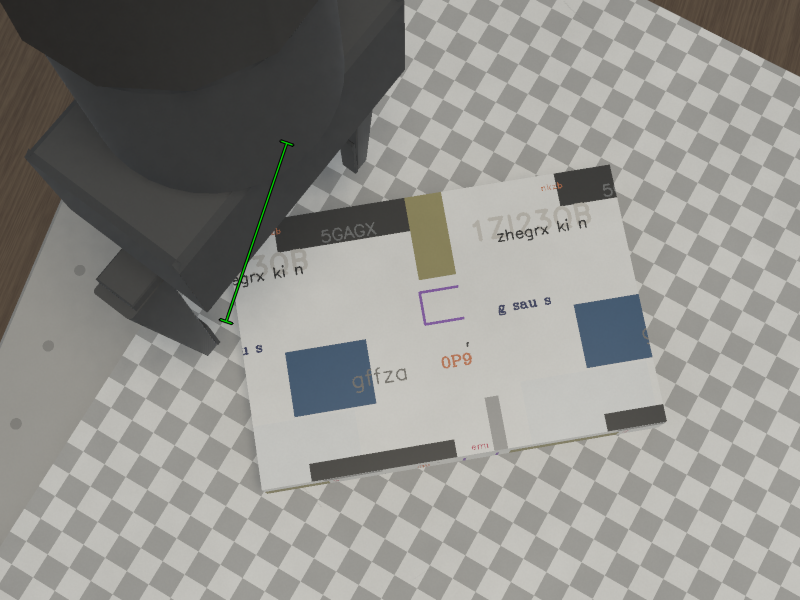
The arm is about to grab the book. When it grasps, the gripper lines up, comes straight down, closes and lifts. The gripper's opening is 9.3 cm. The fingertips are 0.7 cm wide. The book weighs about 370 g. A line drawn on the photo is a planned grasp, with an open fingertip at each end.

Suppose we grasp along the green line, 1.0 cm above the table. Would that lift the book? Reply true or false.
false
